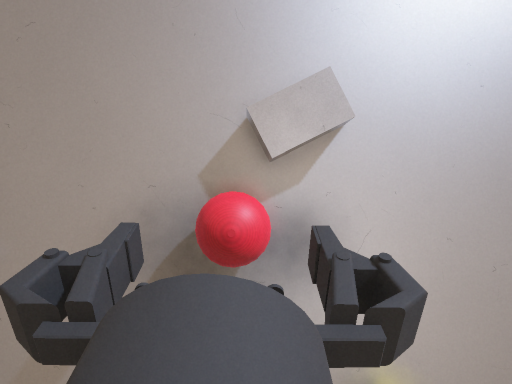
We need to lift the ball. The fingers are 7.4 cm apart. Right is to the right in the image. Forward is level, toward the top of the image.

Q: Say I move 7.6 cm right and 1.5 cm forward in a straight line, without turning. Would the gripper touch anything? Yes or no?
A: Yes
